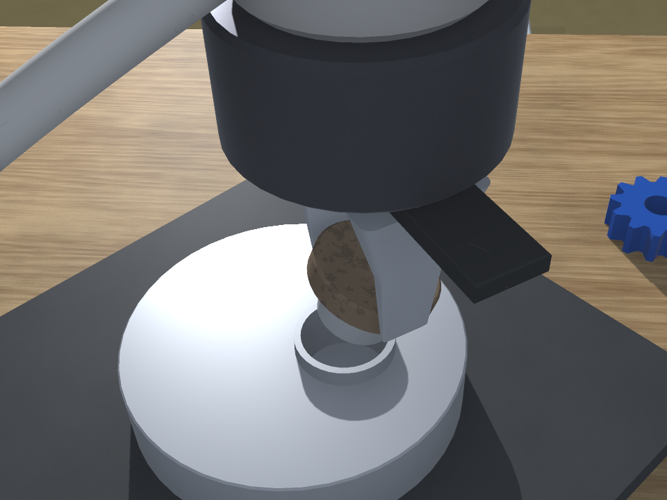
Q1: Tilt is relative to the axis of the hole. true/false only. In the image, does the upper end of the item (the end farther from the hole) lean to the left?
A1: false
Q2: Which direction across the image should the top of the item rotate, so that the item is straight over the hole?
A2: Left
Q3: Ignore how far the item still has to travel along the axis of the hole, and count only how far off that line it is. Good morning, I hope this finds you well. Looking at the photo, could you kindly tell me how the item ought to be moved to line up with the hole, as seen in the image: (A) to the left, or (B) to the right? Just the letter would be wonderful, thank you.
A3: A
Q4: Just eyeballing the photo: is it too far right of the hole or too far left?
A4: It's too far right.
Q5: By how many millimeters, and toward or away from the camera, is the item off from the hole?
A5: 6.7 mm toward the camera.
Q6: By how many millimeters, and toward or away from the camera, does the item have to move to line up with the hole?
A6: 6.7 mm away from the camera.
